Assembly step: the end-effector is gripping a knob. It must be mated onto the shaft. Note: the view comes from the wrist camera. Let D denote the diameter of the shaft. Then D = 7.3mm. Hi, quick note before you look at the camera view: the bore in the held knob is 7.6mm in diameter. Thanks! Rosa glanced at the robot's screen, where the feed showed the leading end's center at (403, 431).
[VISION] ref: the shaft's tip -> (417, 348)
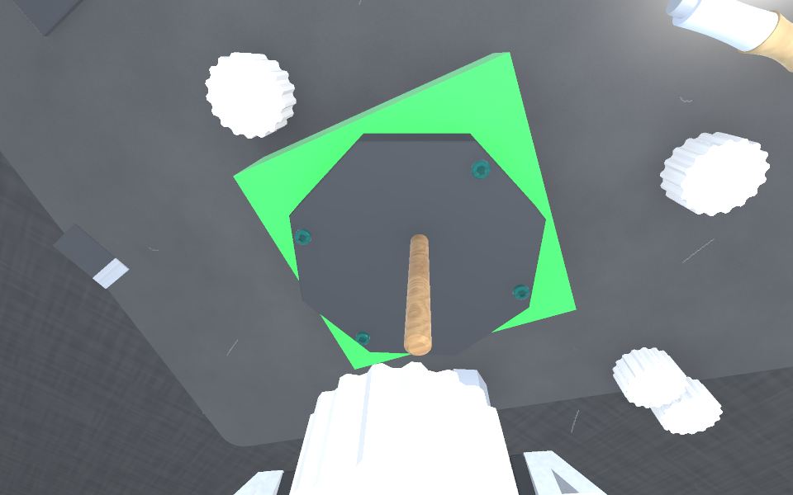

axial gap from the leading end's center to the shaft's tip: 27 mm
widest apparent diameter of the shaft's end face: 18 px
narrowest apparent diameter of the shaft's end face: 14 px
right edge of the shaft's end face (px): (426, 349)
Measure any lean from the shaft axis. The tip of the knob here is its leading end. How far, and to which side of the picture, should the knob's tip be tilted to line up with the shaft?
2° to the right
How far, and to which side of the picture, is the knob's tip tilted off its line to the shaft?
2° to the left
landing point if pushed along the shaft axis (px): (408, 335)
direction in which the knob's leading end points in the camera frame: [0.02, -0.45, 0.89]
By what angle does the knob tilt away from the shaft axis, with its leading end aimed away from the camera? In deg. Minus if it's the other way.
0
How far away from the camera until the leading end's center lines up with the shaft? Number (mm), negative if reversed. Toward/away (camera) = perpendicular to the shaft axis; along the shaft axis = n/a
4
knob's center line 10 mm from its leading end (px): (403, 487)
